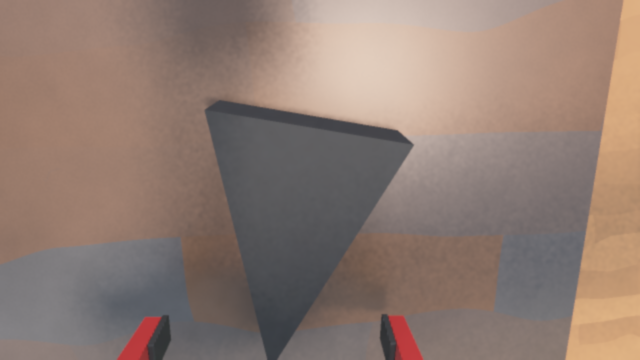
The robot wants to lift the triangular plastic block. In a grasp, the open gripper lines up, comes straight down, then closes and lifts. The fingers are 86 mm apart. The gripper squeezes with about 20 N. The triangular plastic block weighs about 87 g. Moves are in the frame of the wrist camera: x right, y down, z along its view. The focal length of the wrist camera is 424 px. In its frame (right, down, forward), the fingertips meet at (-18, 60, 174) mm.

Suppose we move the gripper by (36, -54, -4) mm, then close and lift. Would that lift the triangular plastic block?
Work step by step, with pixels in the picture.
Open fingertips: (257, 193) and (470, 195)
Their height above the table: 8 mm
Way in: a finger hits the triangular plastic block at (246, 225).
Answer: No
